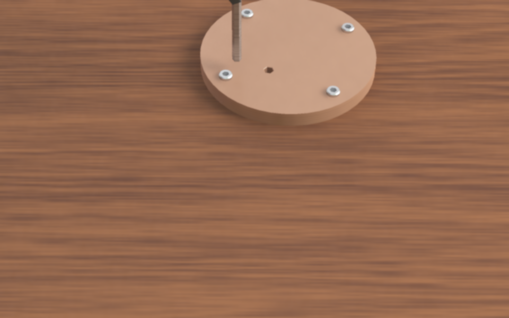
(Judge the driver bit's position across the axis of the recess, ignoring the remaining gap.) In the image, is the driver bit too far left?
Yes

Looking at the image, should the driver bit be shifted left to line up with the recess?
No
